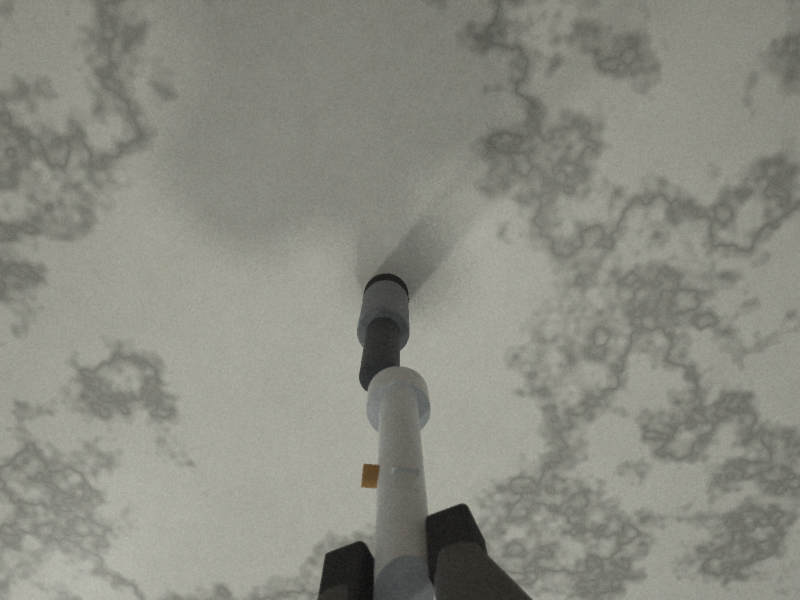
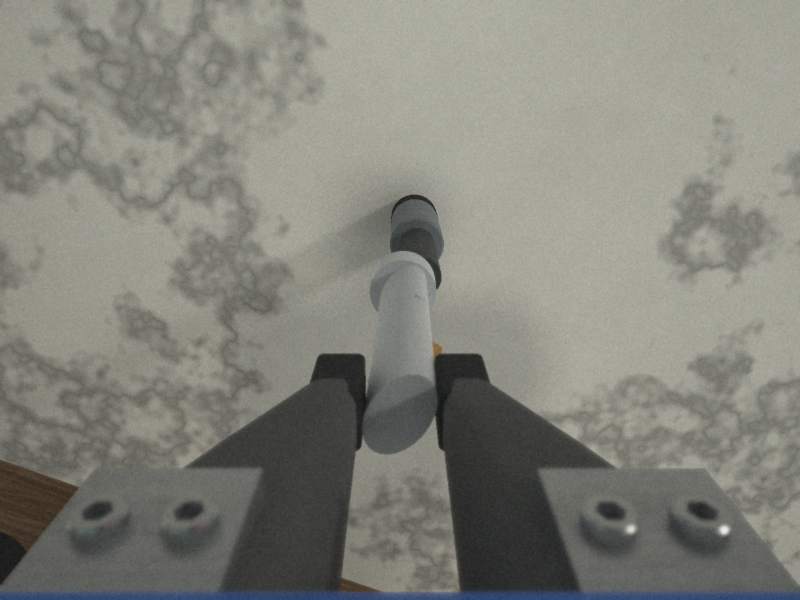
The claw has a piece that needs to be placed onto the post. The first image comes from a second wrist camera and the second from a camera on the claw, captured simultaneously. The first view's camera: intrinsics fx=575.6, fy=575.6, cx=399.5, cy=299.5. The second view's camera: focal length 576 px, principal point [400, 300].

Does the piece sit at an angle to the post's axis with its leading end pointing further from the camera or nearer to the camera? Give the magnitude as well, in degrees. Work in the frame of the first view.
Nearer, 0.6°

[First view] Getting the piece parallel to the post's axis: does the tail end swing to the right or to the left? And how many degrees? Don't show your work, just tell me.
Left, 1.2°
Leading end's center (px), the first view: [397, 393]
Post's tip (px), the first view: [379, 377]
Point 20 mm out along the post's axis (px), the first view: [377, 407]
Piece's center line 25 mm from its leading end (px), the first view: [399, 438]
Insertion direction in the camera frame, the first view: [0.00, -0.31, 0.95]
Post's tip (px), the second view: [420, 277]
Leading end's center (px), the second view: [403, 281]
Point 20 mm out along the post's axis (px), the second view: [422, 300]
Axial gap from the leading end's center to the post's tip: 11 mm
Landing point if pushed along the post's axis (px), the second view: [403, 270]
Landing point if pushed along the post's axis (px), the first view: [398, 377]
